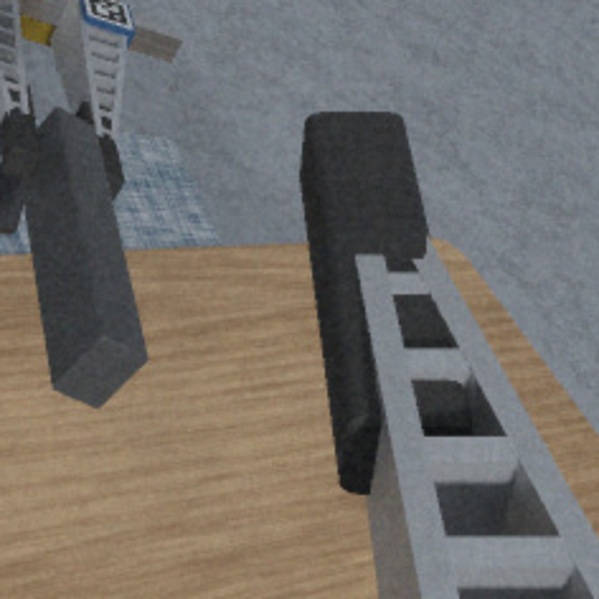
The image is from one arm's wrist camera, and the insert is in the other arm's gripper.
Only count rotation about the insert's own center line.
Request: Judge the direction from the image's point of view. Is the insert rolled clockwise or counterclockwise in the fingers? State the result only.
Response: Clockwise
